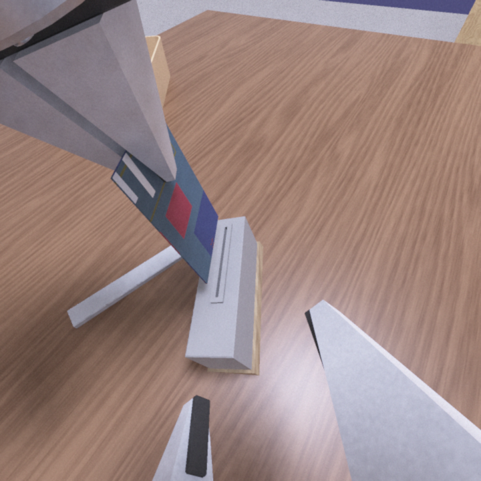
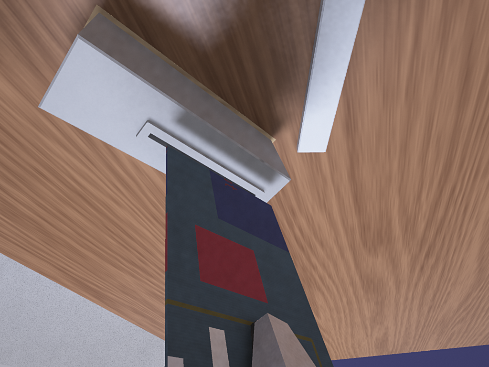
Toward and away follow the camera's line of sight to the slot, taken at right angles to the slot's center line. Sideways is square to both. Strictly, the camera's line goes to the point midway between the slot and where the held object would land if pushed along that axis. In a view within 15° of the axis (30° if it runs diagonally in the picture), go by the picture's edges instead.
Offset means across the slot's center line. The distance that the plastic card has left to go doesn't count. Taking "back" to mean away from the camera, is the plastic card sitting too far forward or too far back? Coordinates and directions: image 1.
too far back
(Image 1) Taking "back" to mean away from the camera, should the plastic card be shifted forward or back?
forward
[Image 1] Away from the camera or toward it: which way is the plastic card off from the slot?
away
